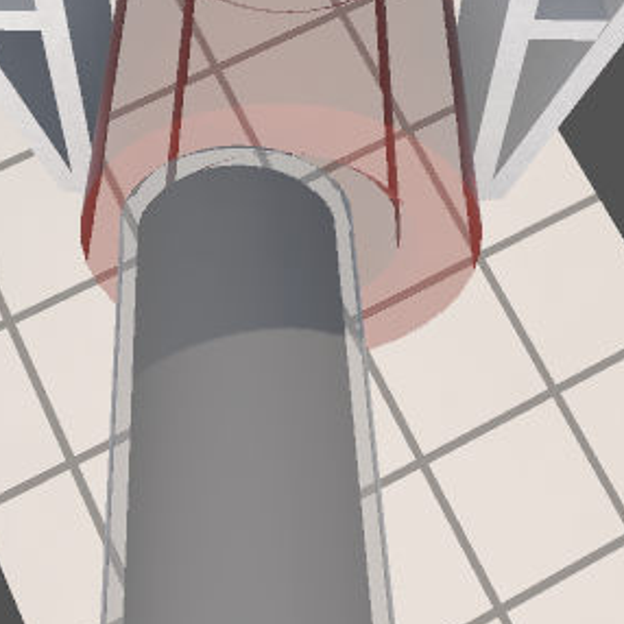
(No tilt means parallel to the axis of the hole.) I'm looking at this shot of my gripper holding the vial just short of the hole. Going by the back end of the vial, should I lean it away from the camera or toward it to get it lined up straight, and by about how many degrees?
Toward the camera, 2°
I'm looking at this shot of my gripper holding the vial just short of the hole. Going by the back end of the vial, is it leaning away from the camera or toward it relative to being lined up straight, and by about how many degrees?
Away from the camera, 2°
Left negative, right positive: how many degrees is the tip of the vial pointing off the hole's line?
-3°
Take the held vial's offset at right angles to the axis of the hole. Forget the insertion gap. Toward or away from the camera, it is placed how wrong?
Too much toward the camera
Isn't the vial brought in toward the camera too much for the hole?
Yes
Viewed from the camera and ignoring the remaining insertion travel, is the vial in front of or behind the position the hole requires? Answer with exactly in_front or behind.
in_front
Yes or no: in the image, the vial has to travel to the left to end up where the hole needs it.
No
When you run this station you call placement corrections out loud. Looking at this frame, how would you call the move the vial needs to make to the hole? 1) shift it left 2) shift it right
2
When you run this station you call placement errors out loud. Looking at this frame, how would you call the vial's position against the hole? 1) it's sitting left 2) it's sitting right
1
